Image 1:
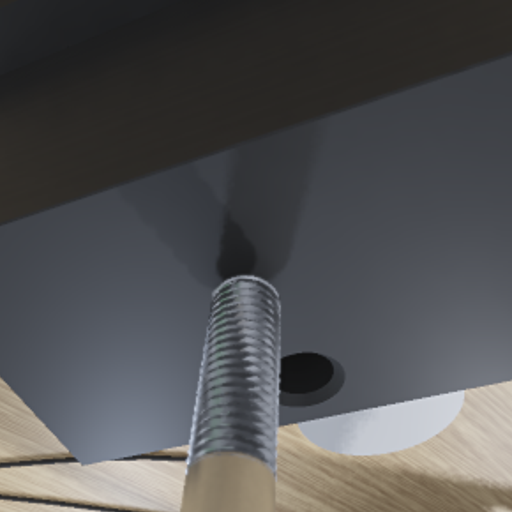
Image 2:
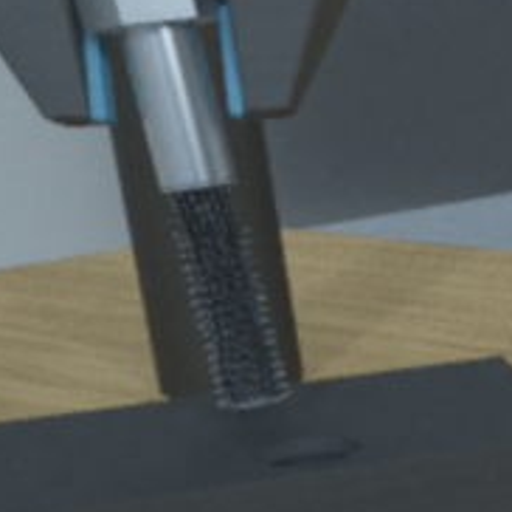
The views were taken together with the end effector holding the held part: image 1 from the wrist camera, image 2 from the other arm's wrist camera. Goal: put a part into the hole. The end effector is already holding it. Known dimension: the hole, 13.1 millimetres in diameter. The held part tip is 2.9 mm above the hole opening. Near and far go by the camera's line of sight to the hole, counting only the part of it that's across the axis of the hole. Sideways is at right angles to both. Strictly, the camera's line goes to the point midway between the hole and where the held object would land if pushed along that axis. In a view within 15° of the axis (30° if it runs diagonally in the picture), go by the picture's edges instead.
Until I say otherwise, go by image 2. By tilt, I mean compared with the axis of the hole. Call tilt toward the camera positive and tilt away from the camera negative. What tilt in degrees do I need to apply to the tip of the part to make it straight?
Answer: -6°
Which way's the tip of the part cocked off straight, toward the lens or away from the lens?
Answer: Toward
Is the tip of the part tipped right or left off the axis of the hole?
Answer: right
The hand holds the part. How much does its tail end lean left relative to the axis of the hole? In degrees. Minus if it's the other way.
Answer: +4
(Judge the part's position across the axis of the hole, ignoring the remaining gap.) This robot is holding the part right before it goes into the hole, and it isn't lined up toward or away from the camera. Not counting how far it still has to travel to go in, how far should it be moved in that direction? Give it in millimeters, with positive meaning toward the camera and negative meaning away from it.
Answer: +26.5 mm
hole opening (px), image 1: (302, 381)
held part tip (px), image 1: (246, 301)
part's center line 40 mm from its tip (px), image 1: (228, 498)
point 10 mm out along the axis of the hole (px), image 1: (307, 420)
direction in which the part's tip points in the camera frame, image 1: [0.11, -0.73, 0.67]
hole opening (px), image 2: (307, 451)
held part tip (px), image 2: (256, 402)
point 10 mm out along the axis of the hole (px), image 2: (297, 390)
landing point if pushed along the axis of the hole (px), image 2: (259, 419)
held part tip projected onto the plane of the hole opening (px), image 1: (245, 290)
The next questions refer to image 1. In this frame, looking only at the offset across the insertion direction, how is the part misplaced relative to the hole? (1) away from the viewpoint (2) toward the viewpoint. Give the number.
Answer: 2
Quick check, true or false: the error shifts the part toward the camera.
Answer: True
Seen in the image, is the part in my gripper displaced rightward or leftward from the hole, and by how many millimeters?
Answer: Leftward, 8.8 mm
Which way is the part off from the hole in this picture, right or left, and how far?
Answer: Left, 8.8 mm
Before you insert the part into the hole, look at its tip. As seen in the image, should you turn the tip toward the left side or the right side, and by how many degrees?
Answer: The left side, 5 degrees
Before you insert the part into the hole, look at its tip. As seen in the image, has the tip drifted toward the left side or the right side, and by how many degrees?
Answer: The right side, 5 degrees
